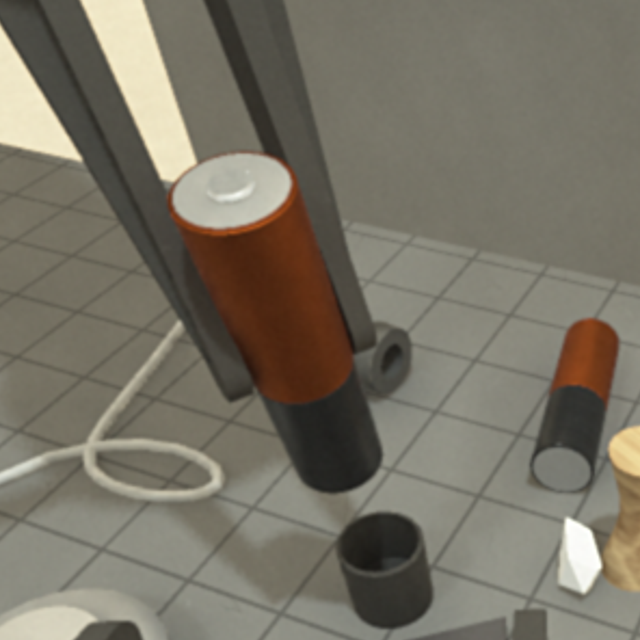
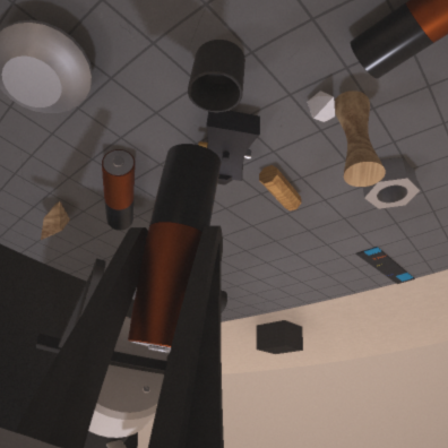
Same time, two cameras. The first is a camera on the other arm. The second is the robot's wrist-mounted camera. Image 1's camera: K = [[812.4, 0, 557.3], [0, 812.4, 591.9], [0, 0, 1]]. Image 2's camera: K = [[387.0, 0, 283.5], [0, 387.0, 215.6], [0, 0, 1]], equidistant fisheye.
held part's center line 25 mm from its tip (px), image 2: [181, 218]
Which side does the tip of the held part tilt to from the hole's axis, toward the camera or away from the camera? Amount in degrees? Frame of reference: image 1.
away, 8°
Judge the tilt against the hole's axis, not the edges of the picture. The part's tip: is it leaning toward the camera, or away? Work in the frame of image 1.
away
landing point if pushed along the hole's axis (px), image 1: [365, 554]
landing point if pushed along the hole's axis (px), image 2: [204, 97]
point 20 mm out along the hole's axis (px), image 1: [366, 490]
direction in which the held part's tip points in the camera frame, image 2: [0.08, -0.91, 0.40]
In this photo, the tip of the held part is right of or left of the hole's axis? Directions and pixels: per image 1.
left
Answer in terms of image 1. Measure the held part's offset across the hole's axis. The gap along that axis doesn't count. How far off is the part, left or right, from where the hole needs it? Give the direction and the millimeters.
4.4 mm left
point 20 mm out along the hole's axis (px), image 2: [210, 126]
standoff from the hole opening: 0.0348 m
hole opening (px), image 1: [379, 542]
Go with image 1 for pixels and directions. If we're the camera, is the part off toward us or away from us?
toward us
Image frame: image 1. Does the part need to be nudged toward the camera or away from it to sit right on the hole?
Away from it
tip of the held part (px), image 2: [194, 158]
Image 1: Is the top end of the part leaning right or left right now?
Left
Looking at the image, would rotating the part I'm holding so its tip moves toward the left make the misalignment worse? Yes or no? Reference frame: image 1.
No
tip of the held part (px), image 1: [339, 458]
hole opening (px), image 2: [214, 93]
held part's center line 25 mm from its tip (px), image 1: [309, 384]
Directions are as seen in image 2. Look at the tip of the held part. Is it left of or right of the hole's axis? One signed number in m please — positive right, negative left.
-0.0044
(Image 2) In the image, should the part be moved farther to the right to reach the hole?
Yes
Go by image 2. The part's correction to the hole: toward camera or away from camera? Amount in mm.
Toward camera, 3.1 mm.
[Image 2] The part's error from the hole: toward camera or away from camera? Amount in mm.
Away from camera, 3.1 mm.
